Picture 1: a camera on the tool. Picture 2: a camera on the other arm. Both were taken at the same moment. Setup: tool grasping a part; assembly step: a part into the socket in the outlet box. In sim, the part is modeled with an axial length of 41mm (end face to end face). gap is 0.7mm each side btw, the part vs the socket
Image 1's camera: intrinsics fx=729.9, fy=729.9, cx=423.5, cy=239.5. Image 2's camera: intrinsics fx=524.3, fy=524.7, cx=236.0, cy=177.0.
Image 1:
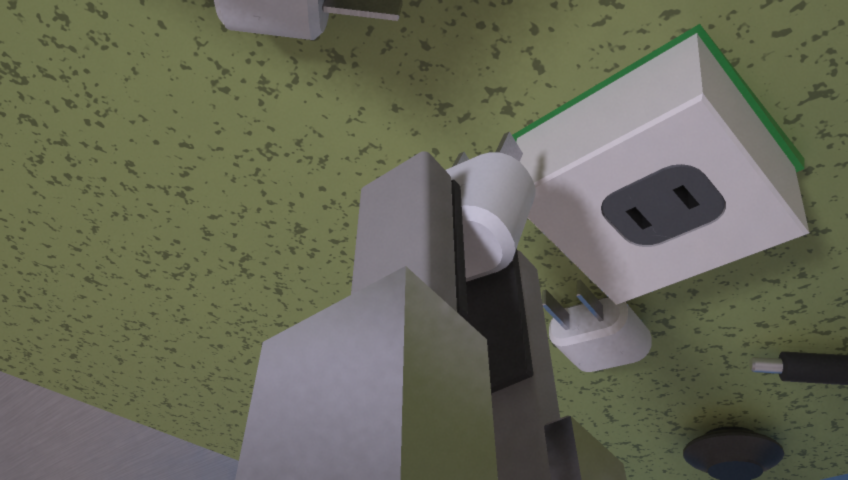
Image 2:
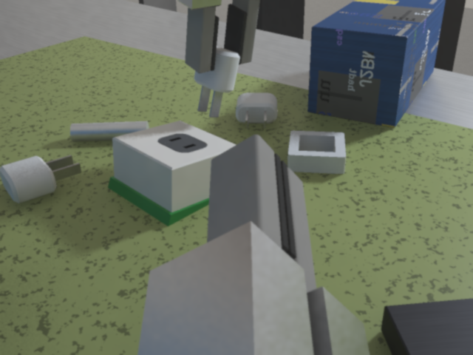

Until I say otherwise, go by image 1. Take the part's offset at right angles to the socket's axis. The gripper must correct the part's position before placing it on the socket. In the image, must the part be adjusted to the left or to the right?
To the right
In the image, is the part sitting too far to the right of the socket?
No
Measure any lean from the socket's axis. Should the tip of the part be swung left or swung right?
It should be swung left.
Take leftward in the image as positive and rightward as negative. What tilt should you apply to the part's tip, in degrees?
6°
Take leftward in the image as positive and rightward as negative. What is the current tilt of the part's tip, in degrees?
-6°
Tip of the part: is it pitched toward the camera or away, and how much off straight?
Away, 9°
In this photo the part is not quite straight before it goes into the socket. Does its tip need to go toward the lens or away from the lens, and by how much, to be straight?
Toward the lens, 9°
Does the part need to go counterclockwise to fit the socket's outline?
Yes
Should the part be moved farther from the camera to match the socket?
Yes
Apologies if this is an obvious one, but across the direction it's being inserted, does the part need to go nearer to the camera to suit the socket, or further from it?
further
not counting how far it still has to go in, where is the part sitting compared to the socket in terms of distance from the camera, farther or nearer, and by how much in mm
nearer, 16.2 mm
